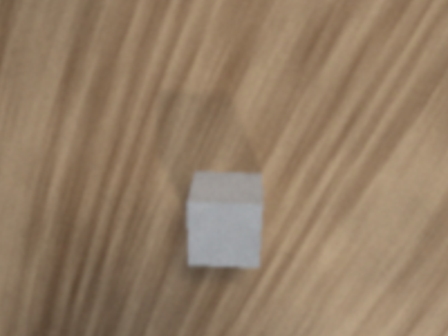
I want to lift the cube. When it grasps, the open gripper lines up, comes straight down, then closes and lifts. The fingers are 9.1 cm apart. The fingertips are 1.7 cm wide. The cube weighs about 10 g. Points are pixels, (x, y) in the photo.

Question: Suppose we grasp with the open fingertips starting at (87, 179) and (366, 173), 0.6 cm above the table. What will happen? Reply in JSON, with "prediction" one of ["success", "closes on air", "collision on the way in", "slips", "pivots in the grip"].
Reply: {"prediction": "success"}
